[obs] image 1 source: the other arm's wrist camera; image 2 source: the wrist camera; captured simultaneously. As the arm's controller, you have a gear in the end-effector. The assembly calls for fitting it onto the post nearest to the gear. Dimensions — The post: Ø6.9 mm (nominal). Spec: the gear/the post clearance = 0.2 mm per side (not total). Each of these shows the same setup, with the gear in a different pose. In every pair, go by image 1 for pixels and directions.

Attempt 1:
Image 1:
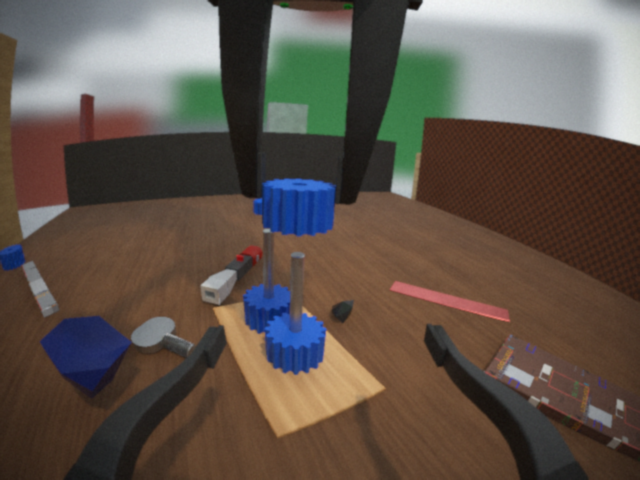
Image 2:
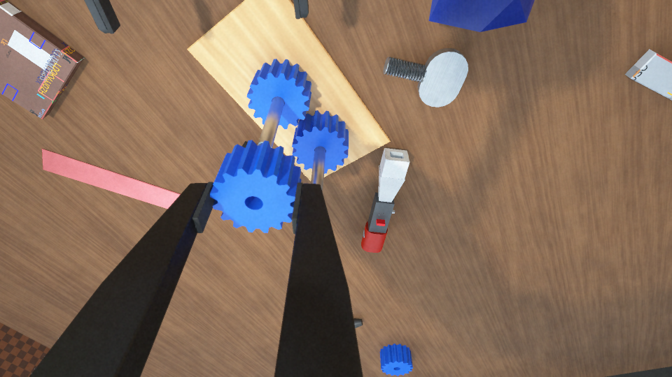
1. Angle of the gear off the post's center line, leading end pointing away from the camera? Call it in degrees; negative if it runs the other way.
0

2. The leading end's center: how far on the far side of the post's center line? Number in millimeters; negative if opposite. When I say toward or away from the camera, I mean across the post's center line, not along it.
4

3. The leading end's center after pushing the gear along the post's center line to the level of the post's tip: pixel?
(296,251)

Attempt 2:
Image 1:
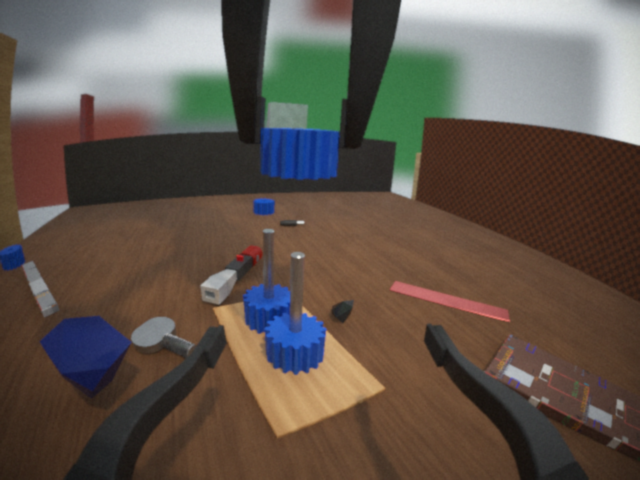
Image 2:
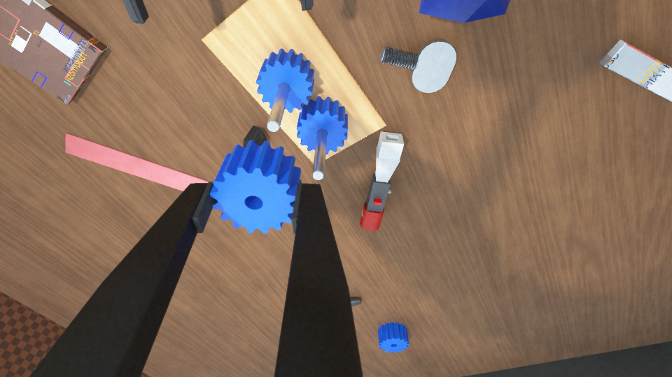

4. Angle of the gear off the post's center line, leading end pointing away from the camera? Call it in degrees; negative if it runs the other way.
2

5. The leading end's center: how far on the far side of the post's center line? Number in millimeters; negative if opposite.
0

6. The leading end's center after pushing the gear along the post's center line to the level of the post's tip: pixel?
(295,253)

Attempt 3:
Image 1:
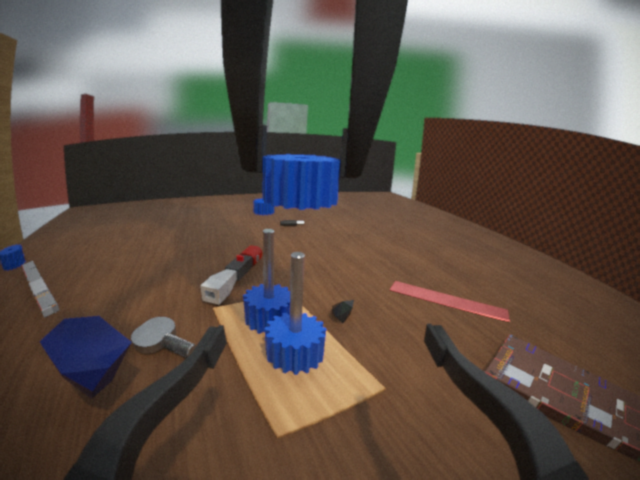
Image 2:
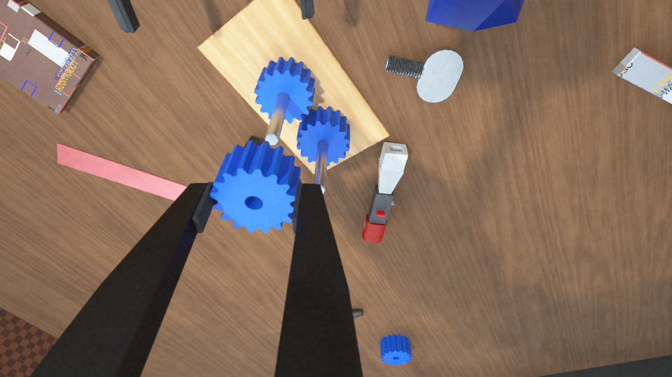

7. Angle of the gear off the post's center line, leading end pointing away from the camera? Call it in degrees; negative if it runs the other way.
1

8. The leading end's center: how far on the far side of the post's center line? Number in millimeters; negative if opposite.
0

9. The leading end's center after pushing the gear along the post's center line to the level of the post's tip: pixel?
(297,254)

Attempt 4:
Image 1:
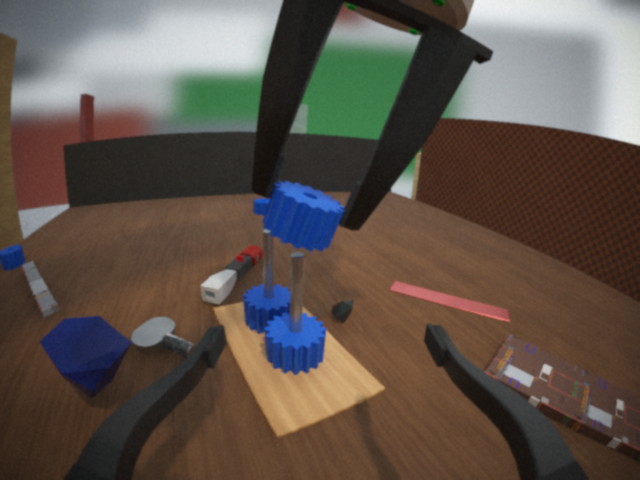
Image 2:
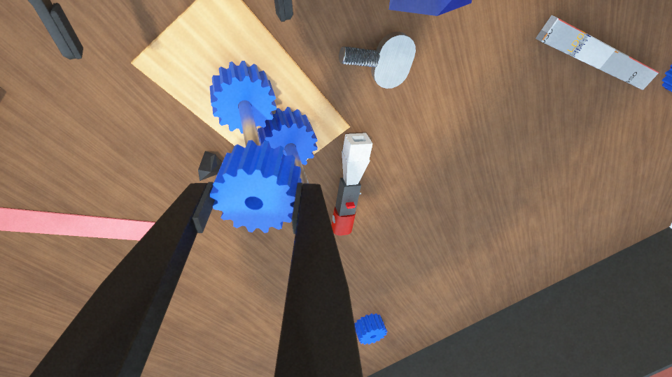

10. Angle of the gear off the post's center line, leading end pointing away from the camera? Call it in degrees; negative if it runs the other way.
4

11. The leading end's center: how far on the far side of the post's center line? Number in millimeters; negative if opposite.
3

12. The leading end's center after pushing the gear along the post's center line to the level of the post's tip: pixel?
(295,252)
